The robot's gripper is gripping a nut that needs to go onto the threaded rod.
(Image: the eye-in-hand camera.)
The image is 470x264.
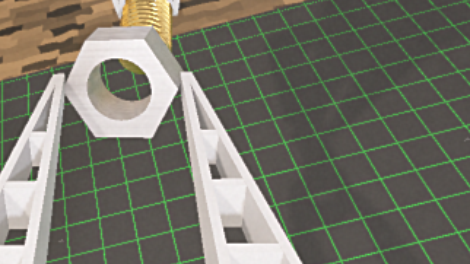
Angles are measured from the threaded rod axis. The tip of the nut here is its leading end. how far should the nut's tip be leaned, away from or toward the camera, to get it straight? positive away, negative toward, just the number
-17°

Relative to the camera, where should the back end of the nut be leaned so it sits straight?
Away from the camera

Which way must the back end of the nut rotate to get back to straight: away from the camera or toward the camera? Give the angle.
Away from the camera, 17°

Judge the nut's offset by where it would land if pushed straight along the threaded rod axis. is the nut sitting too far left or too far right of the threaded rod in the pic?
too far left

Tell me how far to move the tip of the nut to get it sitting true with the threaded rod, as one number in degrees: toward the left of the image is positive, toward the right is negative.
9°

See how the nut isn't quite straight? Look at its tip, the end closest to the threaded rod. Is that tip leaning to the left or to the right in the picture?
Right
